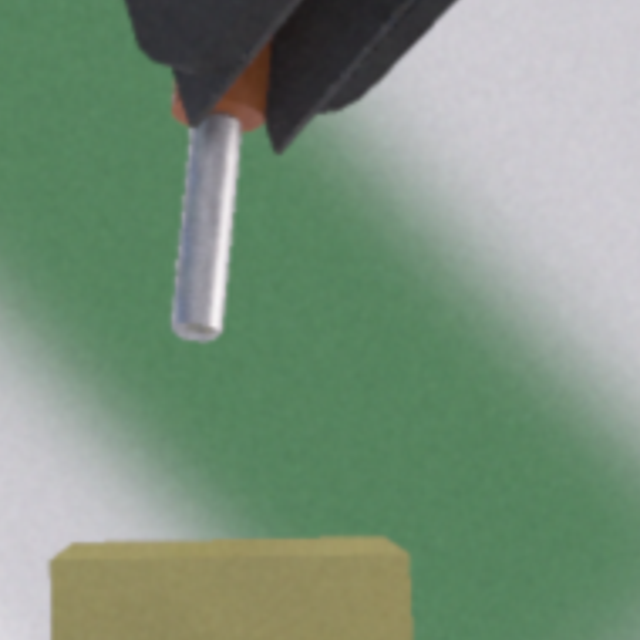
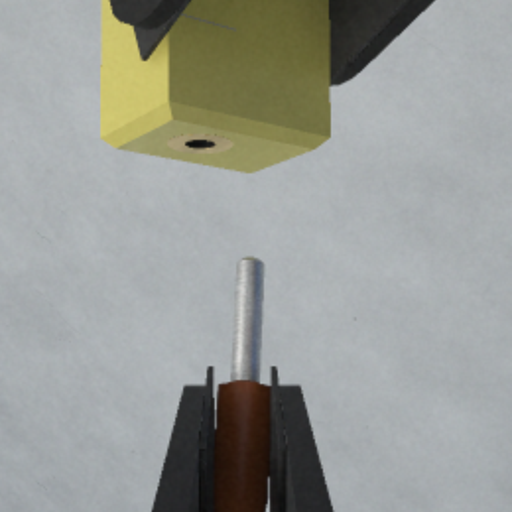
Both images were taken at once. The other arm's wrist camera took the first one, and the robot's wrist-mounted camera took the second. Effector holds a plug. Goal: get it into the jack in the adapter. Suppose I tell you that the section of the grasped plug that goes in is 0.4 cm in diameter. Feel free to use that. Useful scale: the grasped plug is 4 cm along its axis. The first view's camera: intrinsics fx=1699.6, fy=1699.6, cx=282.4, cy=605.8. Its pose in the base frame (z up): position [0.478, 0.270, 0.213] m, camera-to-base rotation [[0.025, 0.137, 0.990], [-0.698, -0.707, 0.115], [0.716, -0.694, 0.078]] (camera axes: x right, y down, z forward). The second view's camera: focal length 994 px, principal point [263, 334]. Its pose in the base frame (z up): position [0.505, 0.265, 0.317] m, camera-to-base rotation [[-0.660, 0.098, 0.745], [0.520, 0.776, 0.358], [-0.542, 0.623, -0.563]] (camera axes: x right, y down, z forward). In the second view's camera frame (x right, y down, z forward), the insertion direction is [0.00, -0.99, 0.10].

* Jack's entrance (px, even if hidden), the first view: [265, 556]
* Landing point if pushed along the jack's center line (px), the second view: [250, 142]
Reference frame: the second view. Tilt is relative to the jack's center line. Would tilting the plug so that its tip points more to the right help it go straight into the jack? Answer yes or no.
no
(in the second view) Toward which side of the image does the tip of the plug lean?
Right
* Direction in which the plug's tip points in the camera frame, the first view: [-0.09, 0.99, -0.08]
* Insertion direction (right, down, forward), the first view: [0.03, 0.99, -0.16]
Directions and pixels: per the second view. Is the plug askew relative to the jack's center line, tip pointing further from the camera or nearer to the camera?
Further
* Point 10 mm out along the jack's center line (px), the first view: [261, 435]
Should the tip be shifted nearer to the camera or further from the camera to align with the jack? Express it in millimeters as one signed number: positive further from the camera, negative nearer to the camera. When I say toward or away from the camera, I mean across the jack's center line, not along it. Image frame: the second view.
+1.0
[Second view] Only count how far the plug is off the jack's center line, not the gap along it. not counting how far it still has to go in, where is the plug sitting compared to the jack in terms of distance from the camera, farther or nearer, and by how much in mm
nearer, 1.0 mm
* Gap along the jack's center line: 16.9 mm
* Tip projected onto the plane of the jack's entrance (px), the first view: [200, 545]
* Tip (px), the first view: [195, 336]
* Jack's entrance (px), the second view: [200, 143]
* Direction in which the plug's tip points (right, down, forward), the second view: [0.04, -0.97, 0.24]
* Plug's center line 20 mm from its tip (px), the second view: [244, 402]
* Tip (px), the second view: [250, 260]
